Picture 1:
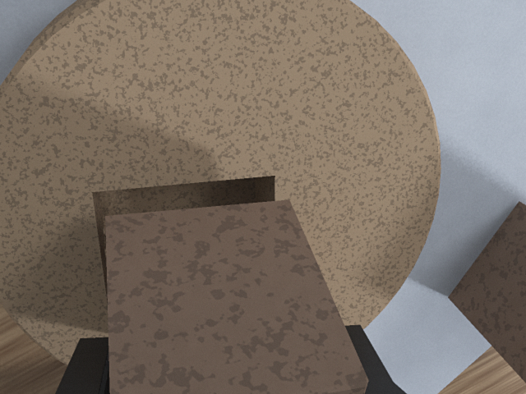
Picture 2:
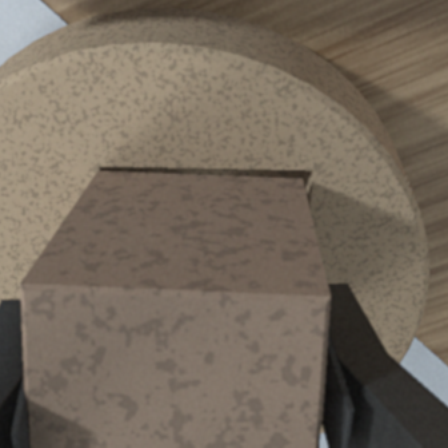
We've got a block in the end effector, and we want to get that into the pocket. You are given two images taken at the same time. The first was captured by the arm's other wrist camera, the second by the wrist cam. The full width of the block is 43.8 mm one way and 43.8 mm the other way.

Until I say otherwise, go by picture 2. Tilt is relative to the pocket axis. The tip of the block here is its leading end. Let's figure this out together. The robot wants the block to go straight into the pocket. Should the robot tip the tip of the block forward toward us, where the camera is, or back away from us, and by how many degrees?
Forward toward us, 12.6 degrees.

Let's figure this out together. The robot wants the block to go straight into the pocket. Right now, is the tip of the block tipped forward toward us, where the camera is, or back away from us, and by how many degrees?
Back away from us, 12.6 degrees.

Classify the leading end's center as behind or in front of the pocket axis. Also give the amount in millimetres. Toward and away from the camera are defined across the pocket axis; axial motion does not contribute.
0 mm

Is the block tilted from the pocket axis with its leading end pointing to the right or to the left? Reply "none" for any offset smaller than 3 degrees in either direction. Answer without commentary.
none

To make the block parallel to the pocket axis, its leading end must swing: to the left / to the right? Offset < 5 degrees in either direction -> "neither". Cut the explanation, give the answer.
neither
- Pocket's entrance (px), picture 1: (191, 261)
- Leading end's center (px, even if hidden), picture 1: (199, 271)
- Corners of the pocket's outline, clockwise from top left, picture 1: (92, 192), (275, 175), (273, 318), (112, 342)
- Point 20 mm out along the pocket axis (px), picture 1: (201, 304)
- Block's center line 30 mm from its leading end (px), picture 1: (219, 366)
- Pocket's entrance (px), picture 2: (206, 255)
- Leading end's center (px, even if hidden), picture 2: (197, 268)
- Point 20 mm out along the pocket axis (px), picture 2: (201, 316)
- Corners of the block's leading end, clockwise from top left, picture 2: (101, 173), (298, 180), (288, 357), (103, 349)
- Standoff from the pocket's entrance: 5 mm
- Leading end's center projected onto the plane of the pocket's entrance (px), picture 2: (199, 254)
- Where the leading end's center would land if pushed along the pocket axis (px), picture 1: (197, 261)
